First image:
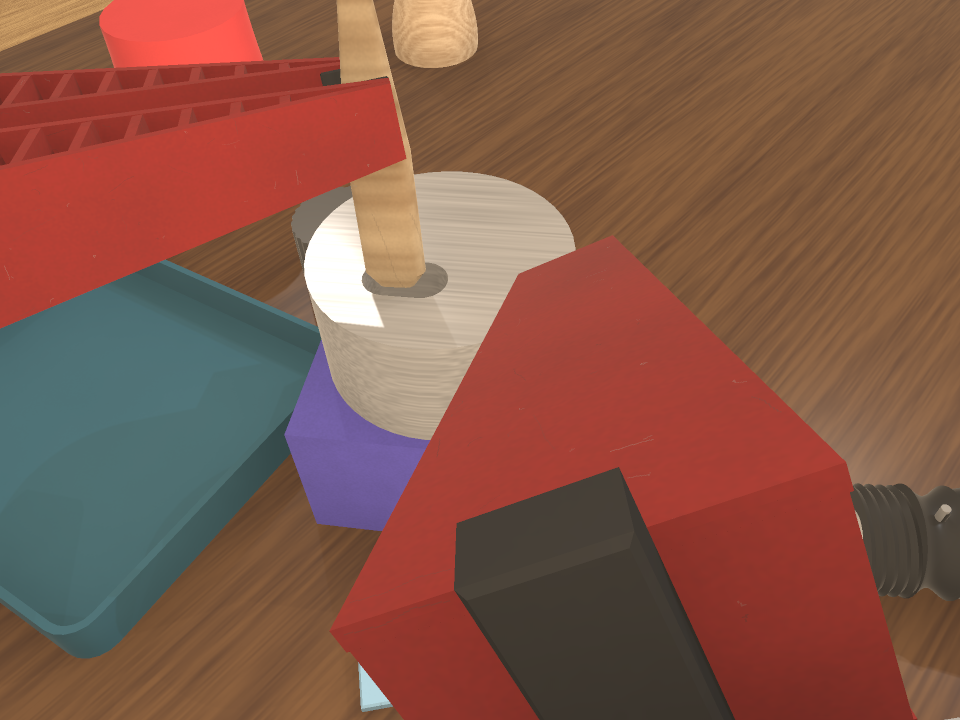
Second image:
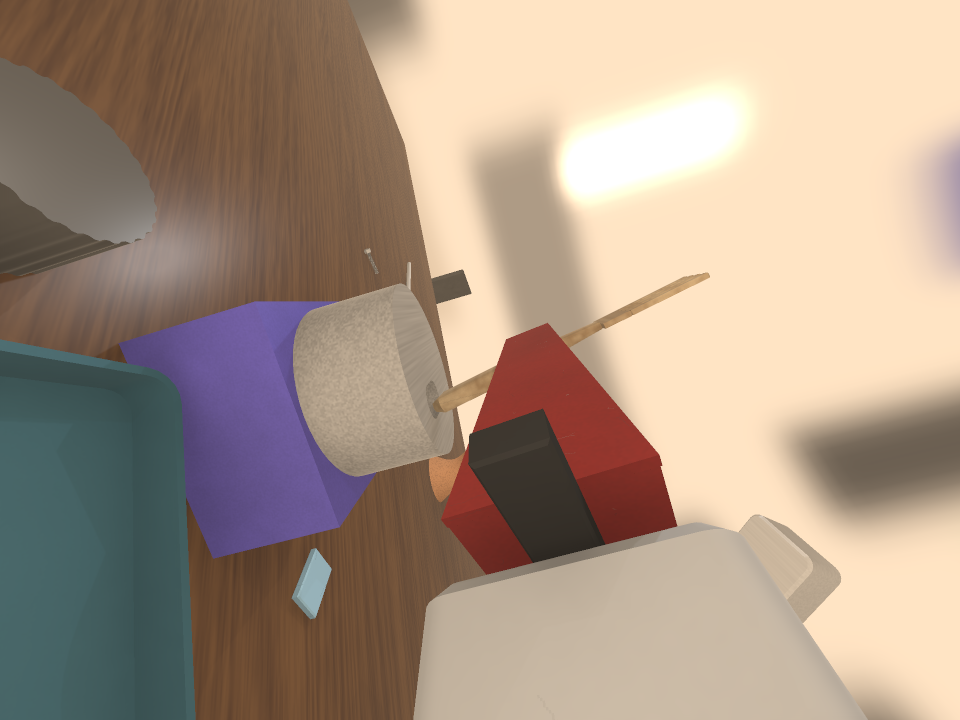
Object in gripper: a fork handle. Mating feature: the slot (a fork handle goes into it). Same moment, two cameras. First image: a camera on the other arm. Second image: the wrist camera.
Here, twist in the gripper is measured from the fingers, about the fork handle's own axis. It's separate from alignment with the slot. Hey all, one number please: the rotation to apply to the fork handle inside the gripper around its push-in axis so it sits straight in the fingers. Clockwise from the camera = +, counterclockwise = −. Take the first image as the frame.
-23°
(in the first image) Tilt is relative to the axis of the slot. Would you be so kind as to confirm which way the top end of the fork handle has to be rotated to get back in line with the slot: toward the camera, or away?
Toward
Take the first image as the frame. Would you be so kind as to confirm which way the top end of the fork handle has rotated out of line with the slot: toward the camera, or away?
Away
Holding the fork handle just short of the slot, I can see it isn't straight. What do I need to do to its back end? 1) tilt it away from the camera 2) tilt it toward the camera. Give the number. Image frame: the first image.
2
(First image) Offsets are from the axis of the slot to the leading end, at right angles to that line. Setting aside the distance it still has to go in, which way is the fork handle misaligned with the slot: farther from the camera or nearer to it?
Nearer
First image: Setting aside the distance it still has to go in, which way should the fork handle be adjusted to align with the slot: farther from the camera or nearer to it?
Farther
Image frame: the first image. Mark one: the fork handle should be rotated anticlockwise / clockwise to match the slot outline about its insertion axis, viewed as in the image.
anticlockwise
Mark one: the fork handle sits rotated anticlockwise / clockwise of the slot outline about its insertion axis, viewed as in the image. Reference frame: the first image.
clockwise
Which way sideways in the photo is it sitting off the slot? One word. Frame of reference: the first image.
left
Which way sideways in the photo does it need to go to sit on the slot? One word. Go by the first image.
right
